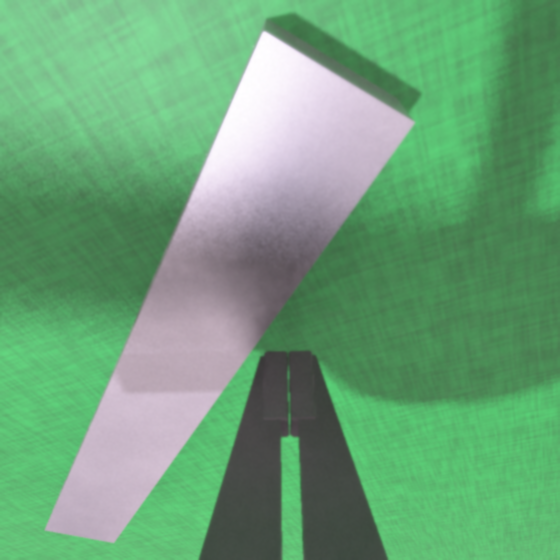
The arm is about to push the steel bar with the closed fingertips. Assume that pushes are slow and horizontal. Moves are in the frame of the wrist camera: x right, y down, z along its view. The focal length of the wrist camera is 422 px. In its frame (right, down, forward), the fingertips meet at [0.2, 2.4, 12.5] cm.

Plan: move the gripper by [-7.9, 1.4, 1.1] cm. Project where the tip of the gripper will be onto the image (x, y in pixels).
[42, 398]

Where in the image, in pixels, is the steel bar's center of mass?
[158, 390]

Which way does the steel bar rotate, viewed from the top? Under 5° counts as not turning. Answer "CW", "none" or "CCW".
CCW

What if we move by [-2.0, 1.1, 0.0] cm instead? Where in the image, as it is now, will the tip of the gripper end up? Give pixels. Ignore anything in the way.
[219, 397]

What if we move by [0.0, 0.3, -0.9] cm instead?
[288, 377]
